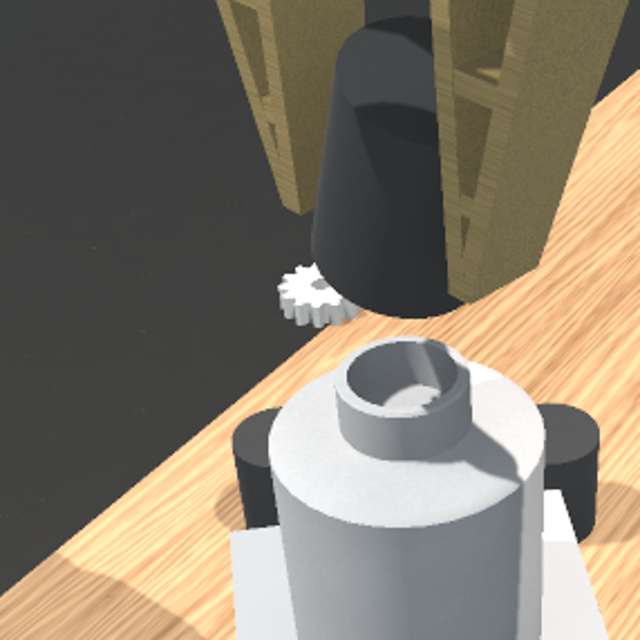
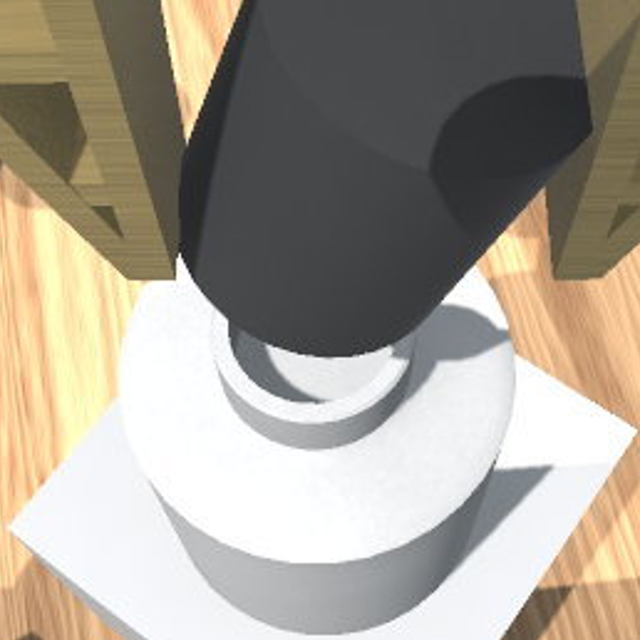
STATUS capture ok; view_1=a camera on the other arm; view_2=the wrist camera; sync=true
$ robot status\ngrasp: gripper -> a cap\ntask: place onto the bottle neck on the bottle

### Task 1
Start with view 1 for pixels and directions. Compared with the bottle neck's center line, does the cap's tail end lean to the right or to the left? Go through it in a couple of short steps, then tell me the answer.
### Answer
Bottom at (398, 254)
30 mm back along its center line: (433, 92)
If it were straight, that would be at (386, 62)
The difference has a component of 44.7 px to the right
At about 7.39 px/mm, that's 44.7 / 7.39 = 6.0 mm
Its tail end leans asin(6.0 / 30) = 12° that way, so its bottom points to the left
Answer: right
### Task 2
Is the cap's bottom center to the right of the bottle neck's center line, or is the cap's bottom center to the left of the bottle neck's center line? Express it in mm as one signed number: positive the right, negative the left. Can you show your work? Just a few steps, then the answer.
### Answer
Bottom at (398, 254), bottle neck at (402, 373)
Gap along the axis ≈ 22.4 mm
Pushed straight on, it lands at (406, 375)
Its miss has a component of 4.2 px to the right
Scale that way ≈ 6.15 px/mm
Offset = 4.2 / 6.15 = 0.7 mm
Answer: 0.7
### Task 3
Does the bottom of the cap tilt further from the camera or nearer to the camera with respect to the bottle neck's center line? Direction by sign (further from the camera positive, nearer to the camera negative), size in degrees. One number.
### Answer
14
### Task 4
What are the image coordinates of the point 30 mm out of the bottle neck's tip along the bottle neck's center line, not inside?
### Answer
(391, 207)
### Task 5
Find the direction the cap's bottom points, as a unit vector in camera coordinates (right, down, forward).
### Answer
[-0.19, 0.55, 0.81]
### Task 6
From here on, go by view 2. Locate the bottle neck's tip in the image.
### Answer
(312, 324)
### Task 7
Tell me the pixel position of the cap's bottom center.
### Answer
(314, 222)
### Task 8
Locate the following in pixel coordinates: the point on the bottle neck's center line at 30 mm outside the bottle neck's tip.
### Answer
(302, 181)
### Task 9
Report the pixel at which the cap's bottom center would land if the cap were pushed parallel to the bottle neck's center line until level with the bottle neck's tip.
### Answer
(320, 322)
